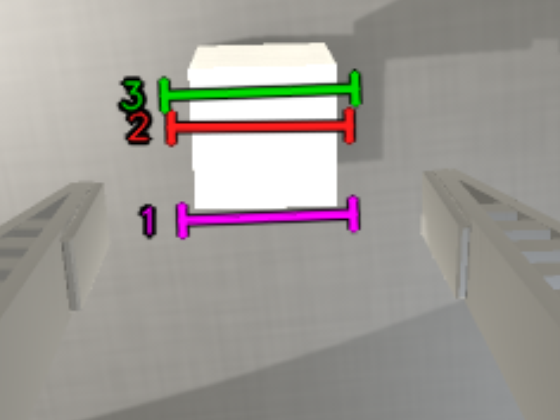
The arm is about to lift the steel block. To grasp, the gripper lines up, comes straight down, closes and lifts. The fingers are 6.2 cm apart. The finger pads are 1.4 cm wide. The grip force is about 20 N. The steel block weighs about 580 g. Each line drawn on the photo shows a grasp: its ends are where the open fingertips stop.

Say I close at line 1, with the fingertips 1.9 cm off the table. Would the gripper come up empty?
Yes
